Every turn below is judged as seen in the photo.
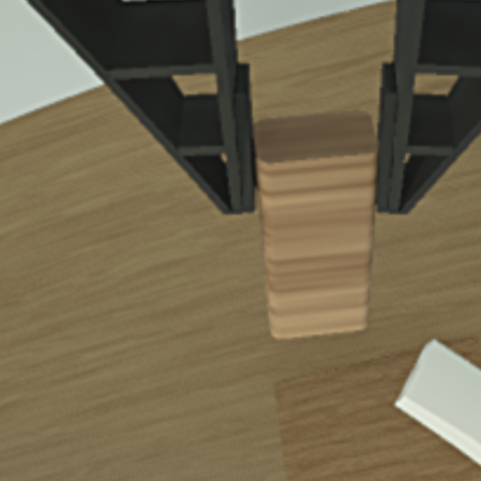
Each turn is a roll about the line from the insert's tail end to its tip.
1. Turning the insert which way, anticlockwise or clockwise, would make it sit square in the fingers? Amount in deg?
Clockwise, 8 degrees

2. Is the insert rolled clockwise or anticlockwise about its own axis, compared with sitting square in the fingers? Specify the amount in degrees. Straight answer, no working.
Anticlockwise, 8 degrees
